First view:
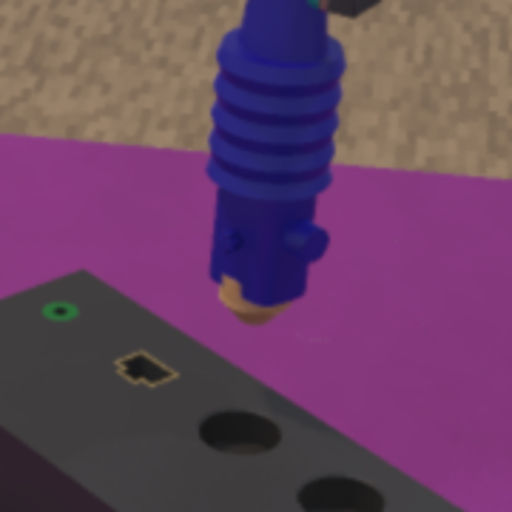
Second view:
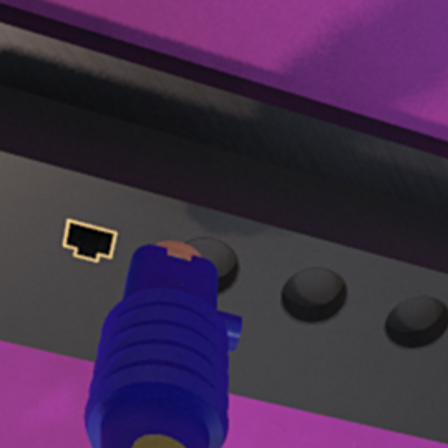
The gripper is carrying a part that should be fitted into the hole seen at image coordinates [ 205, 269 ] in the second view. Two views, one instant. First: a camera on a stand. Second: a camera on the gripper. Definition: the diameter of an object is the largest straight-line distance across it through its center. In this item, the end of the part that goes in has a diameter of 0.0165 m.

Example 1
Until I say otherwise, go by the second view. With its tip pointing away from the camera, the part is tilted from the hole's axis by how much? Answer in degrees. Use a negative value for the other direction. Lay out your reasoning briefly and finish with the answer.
If it were straight, the part would be seen about 32° from end-on
It's seen about 29° from end-on
Its back end leans 32 - 29 = 3° nearer to the camera, so its tip points further from the camera
Answer: 3

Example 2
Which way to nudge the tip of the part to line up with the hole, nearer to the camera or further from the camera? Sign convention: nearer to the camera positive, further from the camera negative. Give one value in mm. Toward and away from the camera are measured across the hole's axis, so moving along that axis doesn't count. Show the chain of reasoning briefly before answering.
The second view: tip at (173,261), hole at (205,269)
The first view: tip at (253,317), hole at (240,430)
Let g be the gap along the axis, d the offset away from the second view's camera, and s the offset to the right in the second view
s ≈ -8.4 mm
In the second view it looks -1.5 mm out along the axis: 0.53 g + 0.85 d + 0.03 s = -1.5
In the first view it looks 25.5 mm out along the axis: 0.84 g - 0.45 d - 0.31 s = 25.5
Solving: g = 19.8 mm, d = -13.8 mm
Answer: -13.8
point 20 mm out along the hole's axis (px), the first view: (246,354)
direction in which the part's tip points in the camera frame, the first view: [-0.04, 0.86, 0.51]
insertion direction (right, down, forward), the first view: [-0.01, 0.84, 0.54]
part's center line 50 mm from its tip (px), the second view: (160,384)
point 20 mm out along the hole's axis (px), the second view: (203,310)
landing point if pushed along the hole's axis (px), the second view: (177,221)
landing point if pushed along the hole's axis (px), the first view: (247,392)
